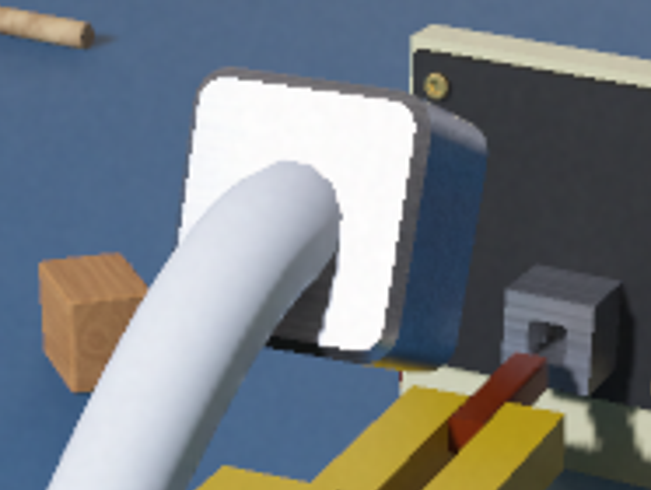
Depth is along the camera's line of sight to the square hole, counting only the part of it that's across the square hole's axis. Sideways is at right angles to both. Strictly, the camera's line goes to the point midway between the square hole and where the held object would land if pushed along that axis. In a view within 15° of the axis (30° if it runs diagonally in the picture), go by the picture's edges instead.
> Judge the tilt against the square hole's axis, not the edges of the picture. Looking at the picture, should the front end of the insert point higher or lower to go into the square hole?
lower
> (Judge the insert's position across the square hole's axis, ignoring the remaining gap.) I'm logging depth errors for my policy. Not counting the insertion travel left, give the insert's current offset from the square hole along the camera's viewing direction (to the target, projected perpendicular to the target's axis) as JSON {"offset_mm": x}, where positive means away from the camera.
{"offset_mm": 2.1}
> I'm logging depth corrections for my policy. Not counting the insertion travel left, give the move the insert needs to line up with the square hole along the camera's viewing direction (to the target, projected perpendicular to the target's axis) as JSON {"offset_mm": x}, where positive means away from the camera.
{"offset_mm": -2.1}
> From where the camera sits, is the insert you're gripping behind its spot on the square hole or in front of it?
Behind
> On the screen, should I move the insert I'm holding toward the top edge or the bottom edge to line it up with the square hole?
top
